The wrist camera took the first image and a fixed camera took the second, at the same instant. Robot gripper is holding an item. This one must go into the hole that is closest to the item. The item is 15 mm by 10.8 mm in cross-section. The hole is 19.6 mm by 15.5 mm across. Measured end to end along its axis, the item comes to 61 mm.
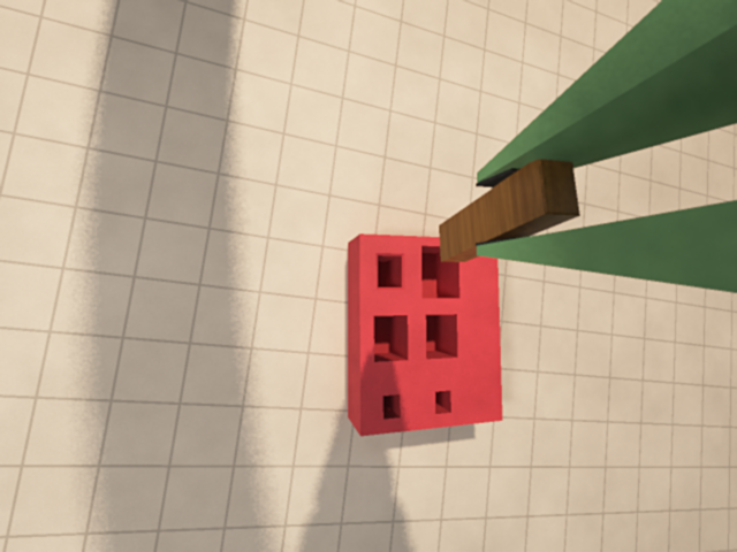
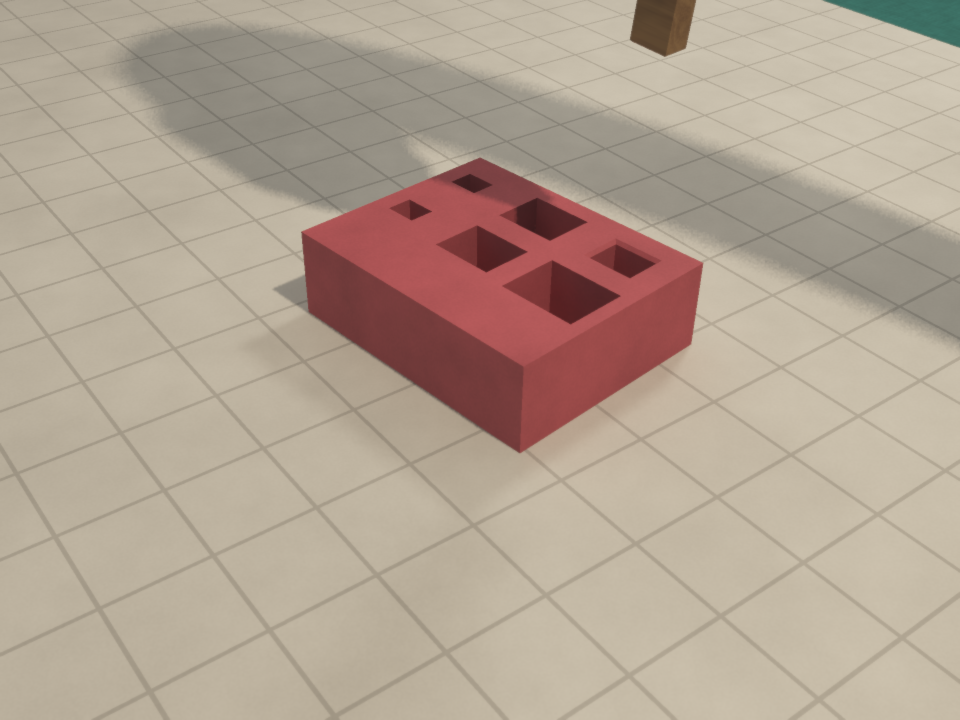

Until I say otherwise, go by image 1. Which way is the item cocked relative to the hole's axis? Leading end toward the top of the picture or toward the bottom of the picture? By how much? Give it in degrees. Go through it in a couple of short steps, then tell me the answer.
Leading end at [451, 244]
50 mm back along its center line: [531, 201]
If it were straight, that would be at [534, 218]
The difference has a component of 17.4 px toward the top of the picture
At about 3.59 px/mm, that's 17.4 / 3.59 = 4.8 mm
Its rear end leans asin(4.8 / 50) = 6° that way, so its leading end points toward the bottom of the picture
=> 6° down
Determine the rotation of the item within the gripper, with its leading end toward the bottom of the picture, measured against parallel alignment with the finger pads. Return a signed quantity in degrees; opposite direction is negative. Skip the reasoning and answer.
10
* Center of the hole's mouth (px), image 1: [390, 271]
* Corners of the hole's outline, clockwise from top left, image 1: [378, 255], [402, 255], [402, 287], [378, 287]
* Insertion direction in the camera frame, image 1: [-0.28, 0.07, 0.96]
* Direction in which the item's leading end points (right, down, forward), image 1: [-0.27, 0.17, 0.95]
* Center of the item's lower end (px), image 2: [657, 45]
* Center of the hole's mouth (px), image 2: [622, 257]
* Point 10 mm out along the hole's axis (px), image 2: [624, 234]
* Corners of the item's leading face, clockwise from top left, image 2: [631, 41], [650, 34], [683, 49], [664, 57]
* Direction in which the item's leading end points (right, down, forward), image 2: [-0.09, 0.77, 0.63]
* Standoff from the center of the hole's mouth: 82.4 mm
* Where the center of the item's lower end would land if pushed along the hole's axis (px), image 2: [634, 262]
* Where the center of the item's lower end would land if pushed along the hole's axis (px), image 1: [389, 263]
